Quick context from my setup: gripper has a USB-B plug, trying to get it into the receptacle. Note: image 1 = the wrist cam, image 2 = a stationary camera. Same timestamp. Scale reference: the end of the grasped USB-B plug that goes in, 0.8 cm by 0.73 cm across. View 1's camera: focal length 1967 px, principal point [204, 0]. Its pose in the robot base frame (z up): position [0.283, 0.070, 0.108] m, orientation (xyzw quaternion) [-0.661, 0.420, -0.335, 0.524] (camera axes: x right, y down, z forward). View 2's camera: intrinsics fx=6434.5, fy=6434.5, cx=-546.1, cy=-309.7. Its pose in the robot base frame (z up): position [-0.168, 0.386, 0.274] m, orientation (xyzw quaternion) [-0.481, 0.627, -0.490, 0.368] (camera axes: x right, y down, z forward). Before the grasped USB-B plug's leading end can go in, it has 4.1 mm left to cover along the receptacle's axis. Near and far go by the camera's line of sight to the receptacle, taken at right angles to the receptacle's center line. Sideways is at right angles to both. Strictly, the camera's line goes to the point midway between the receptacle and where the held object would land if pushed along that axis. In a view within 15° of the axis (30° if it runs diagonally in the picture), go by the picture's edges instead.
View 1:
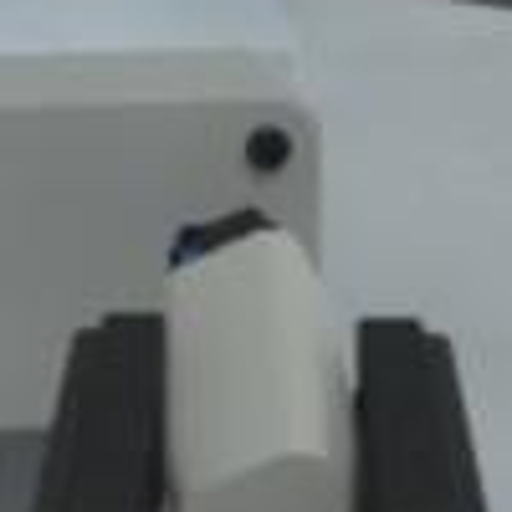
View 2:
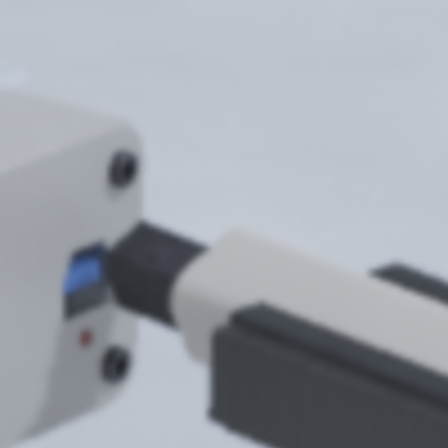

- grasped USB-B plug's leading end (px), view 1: [241, 248]
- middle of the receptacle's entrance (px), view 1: [212, 262]
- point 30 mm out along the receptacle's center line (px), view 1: [262, 395]
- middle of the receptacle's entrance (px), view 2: [86, 279]
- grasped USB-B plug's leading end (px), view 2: [130, 258]
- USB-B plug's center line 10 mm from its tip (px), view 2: [200, 287]
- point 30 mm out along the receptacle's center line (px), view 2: [319, 346]
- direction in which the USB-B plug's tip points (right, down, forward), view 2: [-0.67, -0.24, 0.71]
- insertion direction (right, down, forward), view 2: [-0.74, -0.17, 0.65]
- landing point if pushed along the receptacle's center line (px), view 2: [99, 250]
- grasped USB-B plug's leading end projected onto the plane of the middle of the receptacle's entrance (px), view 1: [234, 233]

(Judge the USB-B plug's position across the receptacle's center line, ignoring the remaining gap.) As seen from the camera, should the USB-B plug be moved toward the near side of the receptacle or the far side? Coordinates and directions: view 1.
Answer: far

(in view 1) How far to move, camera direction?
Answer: 2 mm away from the camera.

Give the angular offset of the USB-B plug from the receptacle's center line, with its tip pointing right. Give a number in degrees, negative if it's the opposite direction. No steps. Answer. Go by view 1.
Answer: +7

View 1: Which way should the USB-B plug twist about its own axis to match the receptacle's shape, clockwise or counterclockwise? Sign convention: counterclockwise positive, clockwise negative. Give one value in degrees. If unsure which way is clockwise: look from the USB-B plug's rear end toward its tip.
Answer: -26

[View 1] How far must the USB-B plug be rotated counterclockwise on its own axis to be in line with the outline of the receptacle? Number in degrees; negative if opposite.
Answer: -26

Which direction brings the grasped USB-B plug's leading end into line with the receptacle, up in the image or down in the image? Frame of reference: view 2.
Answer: down

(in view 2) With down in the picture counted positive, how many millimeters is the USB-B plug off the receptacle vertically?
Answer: -3 mm
